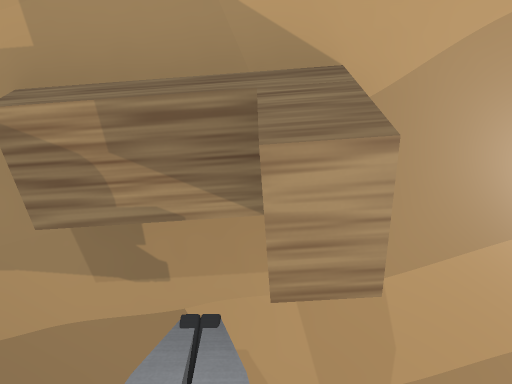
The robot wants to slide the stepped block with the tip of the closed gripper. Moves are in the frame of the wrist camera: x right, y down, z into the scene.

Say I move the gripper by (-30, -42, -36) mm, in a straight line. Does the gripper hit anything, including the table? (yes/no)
no

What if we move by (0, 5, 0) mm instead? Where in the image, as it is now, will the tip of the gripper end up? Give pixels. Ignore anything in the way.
(201, 340)

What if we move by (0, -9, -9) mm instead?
(197, 301)

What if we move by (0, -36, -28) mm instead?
(184, 200)

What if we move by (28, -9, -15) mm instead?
(307, 304)
